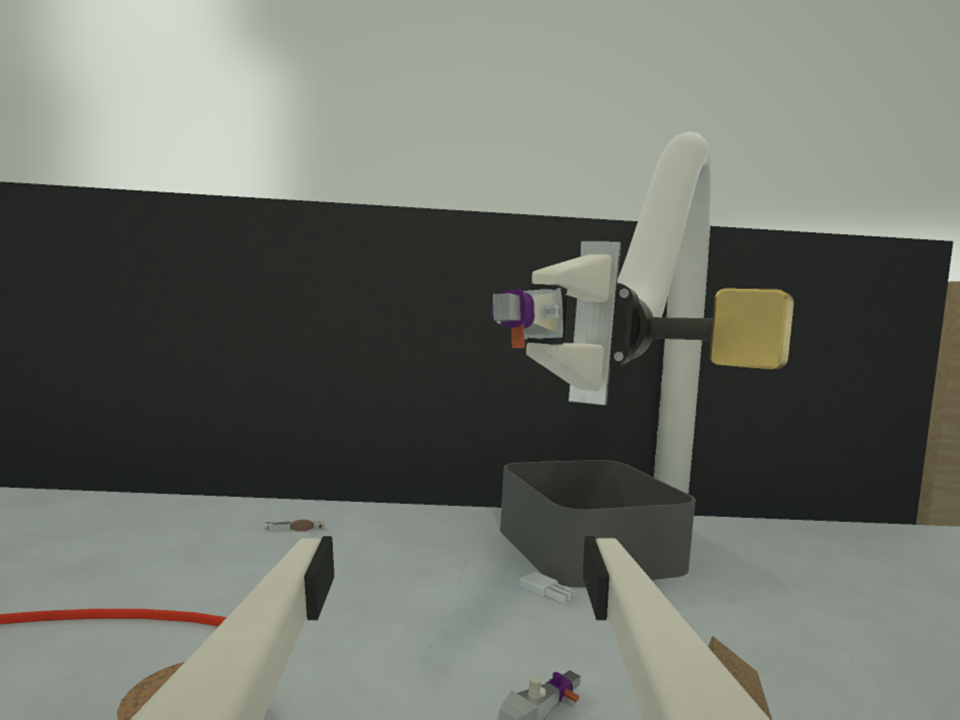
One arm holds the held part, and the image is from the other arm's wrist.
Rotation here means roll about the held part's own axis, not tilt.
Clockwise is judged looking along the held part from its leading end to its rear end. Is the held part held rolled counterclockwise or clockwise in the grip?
Counterclockwise
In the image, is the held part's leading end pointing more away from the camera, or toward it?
Toward
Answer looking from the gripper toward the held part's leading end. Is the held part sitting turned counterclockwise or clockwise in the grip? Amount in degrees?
Clockwise, 7°
